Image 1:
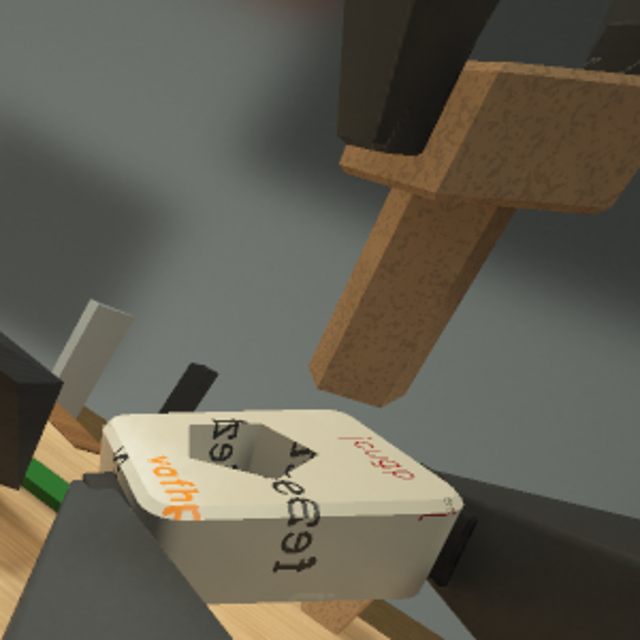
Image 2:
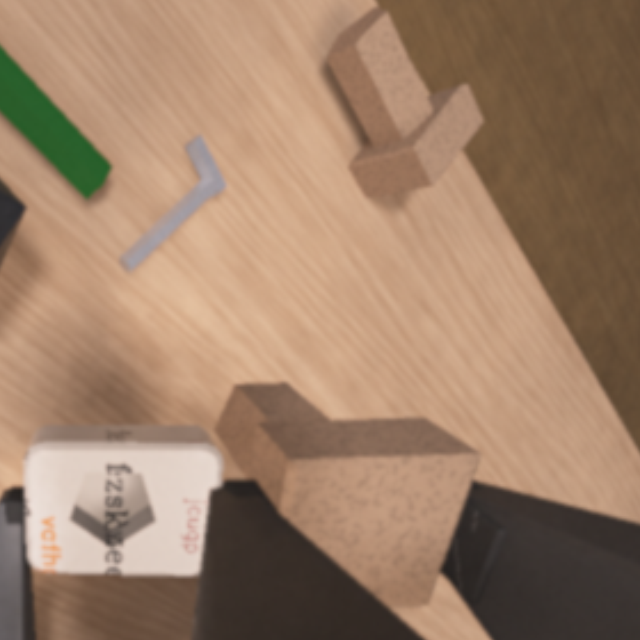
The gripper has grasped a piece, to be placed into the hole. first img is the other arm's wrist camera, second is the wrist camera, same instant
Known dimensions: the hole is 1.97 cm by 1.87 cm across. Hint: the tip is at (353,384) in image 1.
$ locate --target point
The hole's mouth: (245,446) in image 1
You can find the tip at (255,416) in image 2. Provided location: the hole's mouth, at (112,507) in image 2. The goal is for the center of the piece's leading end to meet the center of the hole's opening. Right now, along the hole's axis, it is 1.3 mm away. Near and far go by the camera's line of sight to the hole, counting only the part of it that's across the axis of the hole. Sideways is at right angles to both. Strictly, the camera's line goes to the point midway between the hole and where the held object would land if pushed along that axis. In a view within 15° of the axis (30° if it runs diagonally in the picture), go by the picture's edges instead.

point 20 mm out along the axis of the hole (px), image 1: (277,315)
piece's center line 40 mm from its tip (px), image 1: (487,132)
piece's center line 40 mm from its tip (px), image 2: (343,515)
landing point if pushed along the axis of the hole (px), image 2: (254,415)
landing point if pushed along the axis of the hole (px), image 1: (350,391)
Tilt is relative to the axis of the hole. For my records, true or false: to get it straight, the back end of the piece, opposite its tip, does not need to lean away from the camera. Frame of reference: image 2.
True
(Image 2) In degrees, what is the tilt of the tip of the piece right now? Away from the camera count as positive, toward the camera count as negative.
-8°
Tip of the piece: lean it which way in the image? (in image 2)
Right
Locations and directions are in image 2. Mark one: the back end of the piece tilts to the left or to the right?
right
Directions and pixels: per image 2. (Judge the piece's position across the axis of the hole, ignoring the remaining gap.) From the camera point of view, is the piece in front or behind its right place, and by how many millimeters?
In front, 9.0 mm
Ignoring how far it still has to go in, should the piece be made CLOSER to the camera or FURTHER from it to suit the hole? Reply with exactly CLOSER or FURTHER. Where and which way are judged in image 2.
FURTHER
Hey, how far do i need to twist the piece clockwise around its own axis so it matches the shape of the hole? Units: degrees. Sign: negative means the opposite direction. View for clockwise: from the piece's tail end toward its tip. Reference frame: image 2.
0
